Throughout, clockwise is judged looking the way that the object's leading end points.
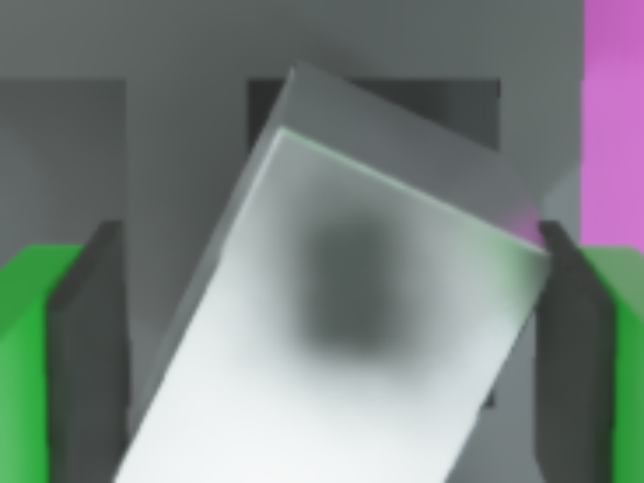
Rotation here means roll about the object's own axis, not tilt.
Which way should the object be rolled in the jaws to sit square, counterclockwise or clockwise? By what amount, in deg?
25 degrees counterclockwise
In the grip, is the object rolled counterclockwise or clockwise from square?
clockwise
